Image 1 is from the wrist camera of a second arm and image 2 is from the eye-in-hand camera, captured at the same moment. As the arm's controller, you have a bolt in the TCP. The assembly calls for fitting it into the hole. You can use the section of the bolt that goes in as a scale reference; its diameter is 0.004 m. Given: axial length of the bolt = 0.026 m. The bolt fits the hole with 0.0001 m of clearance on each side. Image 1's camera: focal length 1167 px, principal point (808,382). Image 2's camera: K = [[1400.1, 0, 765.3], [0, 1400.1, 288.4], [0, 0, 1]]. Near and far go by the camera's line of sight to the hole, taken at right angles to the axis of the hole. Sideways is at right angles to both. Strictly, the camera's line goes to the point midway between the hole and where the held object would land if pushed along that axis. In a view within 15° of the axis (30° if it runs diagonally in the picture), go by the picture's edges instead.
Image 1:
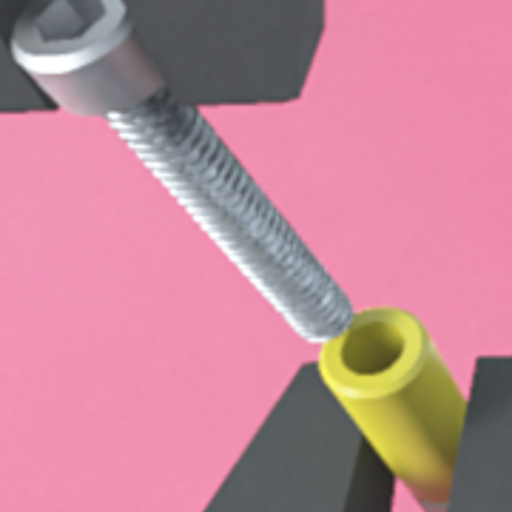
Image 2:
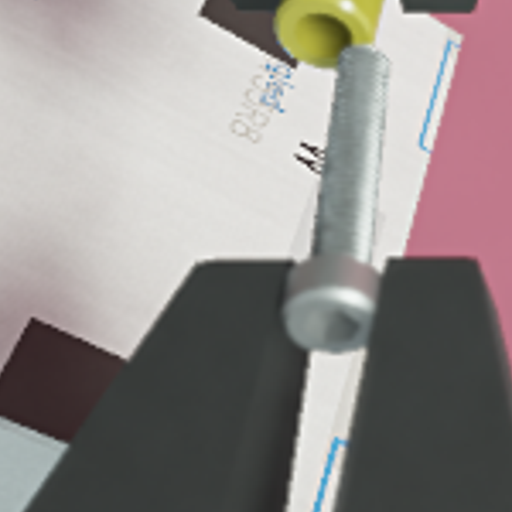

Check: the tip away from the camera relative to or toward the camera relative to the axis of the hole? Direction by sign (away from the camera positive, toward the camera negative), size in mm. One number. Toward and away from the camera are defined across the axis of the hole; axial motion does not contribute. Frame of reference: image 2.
+0.4
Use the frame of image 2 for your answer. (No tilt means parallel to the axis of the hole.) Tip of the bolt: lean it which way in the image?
Right
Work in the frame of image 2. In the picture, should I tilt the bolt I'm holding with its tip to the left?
No
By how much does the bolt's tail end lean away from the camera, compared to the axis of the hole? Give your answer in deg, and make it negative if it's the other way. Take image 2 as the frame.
-2
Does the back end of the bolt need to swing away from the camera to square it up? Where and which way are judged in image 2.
Yes
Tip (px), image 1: (327,319)
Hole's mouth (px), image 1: (372,348)
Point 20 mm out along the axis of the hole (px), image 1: (241,145)
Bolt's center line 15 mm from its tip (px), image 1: (203,173)
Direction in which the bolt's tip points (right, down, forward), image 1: [0.10, 0.49, 0.87]
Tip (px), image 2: (364,63)
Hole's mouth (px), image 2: (323,36)
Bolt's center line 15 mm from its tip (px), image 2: (347,201)
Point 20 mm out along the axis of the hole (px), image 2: (269,225)
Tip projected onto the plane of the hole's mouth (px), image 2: (367,53)
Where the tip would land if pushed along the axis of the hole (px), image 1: (333,329)
